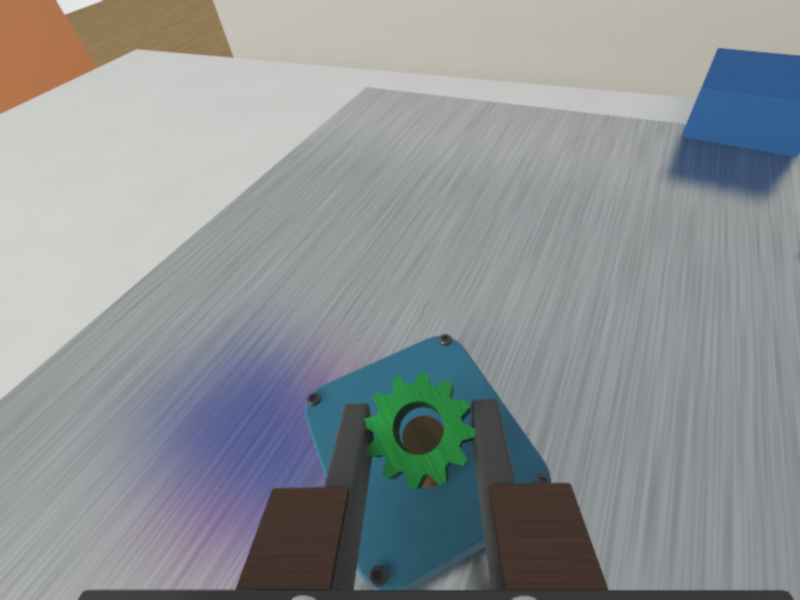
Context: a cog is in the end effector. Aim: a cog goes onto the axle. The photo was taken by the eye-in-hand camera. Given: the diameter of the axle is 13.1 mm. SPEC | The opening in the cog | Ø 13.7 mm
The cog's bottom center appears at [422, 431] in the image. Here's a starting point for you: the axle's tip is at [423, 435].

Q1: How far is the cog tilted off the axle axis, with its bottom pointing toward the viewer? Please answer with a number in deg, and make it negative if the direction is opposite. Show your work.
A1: Bottom at [422, 431]
10 mm back along its center line: [418, 428]
If it were straight, that would be at [420, 416]
The difference has a component of 10.9 px toward the viewer
At about 3.5 px/mm, that's 10.9 / 3.5 = 3.1 mm
Its upper end leans asin(3.1 / 10) = 18° that way, so its bottom points away from the viewer
=> -18
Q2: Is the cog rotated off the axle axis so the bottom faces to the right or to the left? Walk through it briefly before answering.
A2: Bottom at [422, 431]
10 mm back along its center line: [418, 428]
If it were straight, that would be at [420, 416]
The difference has a component of 3.6 px to the left
At about 3.71 px/mm, that's 3.6 / 3.71 = 1.0 mm
Its upper end leans asin(1.0 / 10) = 6° that way, so its bottom points to the right
=> Right
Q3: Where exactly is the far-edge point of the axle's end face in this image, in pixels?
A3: [420, 415]
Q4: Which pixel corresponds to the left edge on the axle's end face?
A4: [402, 439]
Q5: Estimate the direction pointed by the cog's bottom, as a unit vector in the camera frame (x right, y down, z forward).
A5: [0.15, 0.38, 0.91]
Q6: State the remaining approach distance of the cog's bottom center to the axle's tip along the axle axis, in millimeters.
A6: 5.0 mm
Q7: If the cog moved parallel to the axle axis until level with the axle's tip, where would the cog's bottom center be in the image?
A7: [423, 438]
